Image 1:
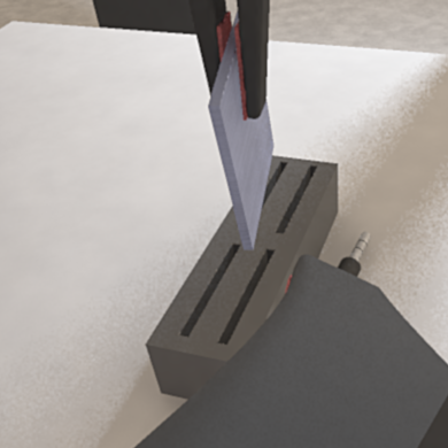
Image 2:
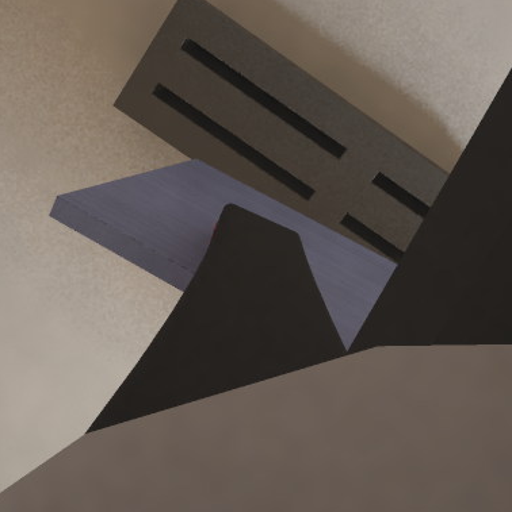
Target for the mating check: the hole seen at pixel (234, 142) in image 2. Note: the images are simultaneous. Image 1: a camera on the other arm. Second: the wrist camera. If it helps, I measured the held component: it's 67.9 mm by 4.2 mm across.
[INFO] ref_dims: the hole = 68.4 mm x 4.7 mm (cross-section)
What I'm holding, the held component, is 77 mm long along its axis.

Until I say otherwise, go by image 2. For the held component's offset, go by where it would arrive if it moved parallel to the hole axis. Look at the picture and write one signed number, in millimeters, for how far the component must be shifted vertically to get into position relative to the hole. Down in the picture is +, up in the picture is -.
-15 mm

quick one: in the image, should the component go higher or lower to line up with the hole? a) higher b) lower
a

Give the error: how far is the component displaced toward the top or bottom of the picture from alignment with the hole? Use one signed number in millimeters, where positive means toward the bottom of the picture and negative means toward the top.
+15 mm

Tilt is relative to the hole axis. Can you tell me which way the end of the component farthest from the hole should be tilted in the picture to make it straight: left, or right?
Right

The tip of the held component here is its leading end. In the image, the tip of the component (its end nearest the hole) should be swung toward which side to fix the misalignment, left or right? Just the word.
left

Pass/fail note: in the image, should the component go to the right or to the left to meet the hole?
To the left

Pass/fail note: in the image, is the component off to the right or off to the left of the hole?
Off to the right

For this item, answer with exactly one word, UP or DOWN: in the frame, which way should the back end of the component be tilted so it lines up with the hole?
DOWN

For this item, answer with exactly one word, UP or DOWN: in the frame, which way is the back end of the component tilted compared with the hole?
UP

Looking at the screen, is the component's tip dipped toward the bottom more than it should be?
Yes

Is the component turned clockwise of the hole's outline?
No.

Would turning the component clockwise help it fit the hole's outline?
Yes.

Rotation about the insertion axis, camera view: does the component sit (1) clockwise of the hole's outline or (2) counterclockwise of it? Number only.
2
